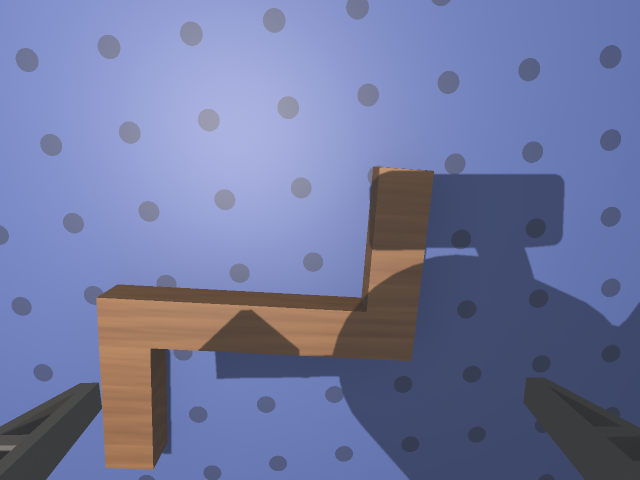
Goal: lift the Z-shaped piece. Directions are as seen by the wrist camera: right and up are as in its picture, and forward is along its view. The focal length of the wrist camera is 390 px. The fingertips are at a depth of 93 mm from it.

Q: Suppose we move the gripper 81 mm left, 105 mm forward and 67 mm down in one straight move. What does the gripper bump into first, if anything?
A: Nothing
